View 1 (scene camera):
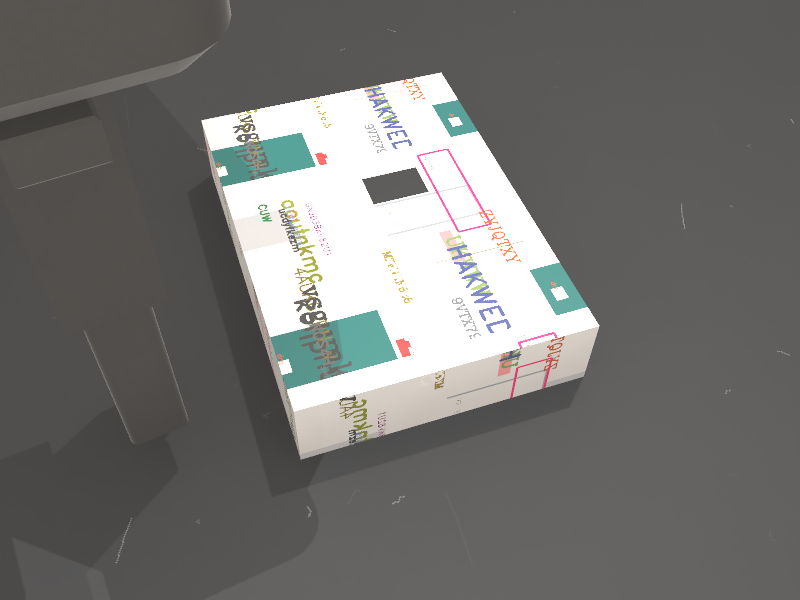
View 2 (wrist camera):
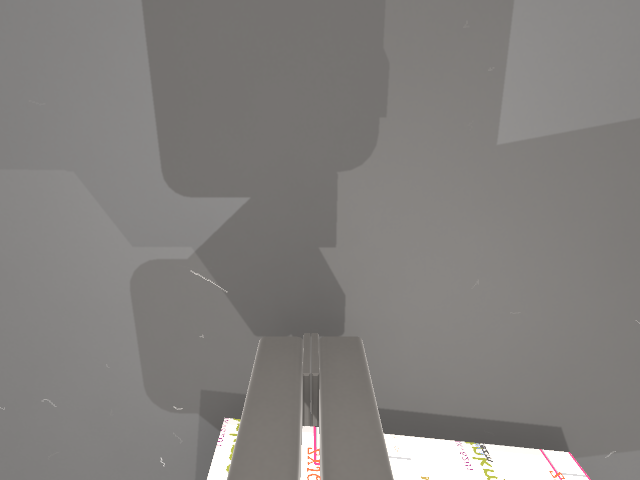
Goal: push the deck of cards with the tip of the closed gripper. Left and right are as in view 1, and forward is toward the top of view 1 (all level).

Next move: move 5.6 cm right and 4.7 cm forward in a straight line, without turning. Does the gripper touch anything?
Yes
